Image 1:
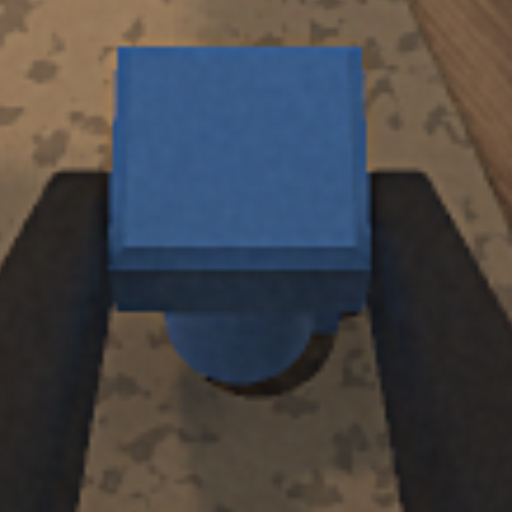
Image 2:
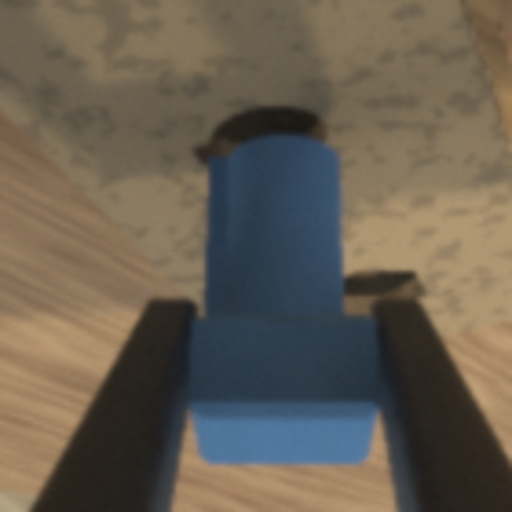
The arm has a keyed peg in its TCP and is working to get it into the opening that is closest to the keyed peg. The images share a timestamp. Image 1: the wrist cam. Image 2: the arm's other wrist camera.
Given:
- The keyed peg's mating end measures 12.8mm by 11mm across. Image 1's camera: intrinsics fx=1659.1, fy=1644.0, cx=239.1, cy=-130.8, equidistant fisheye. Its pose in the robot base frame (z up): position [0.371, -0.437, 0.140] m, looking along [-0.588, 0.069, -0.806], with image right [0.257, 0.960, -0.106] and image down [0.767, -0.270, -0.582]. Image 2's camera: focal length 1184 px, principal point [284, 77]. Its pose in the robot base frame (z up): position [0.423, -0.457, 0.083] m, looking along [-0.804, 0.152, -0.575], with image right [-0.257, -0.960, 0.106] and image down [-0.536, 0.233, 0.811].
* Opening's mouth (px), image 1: [259, 325]
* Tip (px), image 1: [239, 315]
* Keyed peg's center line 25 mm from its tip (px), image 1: [239, 163]
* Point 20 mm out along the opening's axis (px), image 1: [230, 222]
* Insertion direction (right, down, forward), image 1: [0.11, 0.58, 0.81]
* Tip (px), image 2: [284, 164]
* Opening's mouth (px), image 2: [268, 138]
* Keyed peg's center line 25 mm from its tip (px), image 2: [284, 416]
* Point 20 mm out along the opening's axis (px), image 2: [290, 325]
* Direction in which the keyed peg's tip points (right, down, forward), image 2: [0.00, -0.83, 0.55]
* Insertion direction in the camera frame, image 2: [-0.11, -0.81, 0.57]
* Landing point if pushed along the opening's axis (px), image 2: [280, 135]
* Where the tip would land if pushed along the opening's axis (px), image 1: [244, 329]
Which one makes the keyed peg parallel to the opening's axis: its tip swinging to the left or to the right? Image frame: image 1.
Right
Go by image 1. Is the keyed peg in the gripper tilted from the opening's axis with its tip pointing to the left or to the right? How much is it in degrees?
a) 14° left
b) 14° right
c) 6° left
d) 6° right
c
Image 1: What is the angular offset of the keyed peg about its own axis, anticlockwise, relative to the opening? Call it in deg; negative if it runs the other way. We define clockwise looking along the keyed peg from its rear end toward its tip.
-18
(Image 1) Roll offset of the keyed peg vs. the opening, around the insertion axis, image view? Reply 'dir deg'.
cw 18
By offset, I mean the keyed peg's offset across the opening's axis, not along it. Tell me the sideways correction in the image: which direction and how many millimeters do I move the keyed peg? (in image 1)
Right, 1 mm
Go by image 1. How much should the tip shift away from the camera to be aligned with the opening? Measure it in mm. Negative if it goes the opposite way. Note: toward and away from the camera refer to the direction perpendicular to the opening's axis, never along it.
0
